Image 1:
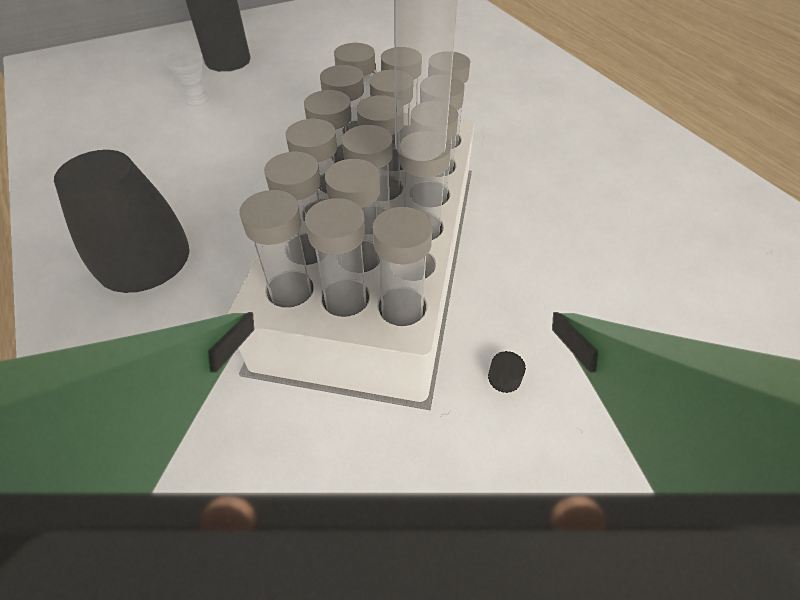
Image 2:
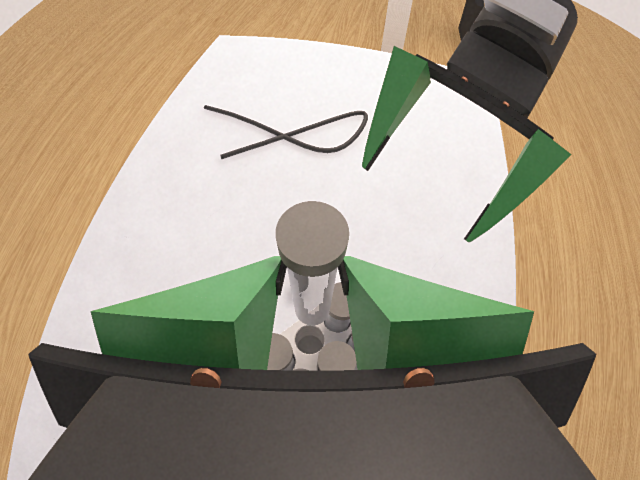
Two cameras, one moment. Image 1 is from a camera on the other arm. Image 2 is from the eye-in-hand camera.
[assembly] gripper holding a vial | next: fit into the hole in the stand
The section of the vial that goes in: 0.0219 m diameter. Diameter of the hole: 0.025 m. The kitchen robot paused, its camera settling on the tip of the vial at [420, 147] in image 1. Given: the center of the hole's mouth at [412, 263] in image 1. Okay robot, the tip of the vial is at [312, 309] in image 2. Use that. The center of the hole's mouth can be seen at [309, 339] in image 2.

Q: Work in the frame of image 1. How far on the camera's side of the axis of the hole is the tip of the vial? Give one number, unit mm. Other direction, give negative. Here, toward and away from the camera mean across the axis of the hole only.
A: 5.3
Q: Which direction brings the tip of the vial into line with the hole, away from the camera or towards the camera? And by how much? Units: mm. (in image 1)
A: away, 5.3 mm
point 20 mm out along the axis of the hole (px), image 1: [413, 237]
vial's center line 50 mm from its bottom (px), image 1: [424, 27]
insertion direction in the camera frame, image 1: [0.00, 0.64, 0.77]
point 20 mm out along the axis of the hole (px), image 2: [309, 335]
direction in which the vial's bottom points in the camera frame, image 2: [0.00, 0.45, 0.89]
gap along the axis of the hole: 79.7 mm
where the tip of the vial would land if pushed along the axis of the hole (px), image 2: [312, 333]
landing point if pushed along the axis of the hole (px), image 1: [416, 270]
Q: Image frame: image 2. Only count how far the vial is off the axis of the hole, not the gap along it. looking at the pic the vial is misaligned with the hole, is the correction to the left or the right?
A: to the left
